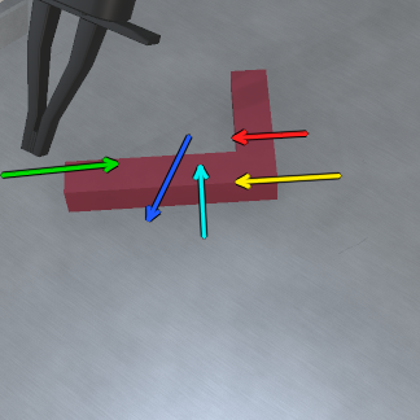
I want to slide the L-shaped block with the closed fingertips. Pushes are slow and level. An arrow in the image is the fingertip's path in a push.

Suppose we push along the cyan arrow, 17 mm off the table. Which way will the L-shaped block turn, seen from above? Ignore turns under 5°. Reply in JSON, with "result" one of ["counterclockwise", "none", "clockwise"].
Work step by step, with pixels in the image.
The push goes from (204, 236) to (200, 167).
In the image, it goes mostly up.
The center of mass is at (199, 159). Projected to the push's height, it's at (198, 155).
The push's line passes through the center of mass.
Pushing up, through the center of mass, slides it with almost no turn.
Answer: {"result": "none"}
